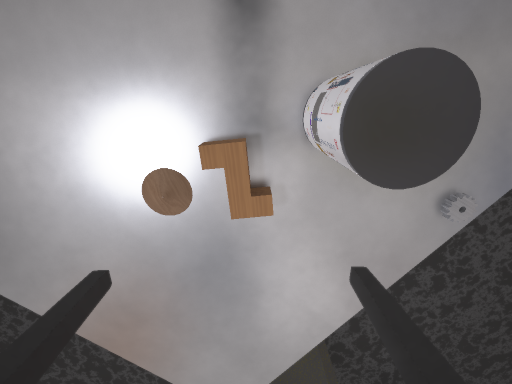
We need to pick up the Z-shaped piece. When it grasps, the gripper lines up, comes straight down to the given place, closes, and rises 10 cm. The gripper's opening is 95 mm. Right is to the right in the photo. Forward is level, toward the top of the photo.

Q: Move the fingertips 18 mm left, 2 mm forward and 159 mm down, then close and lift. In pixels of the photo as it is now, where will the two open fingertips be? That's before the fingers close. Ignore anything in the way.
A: [178, 172] and [272, 171]

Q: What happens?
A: It's held firmly, and lifts cleanly.
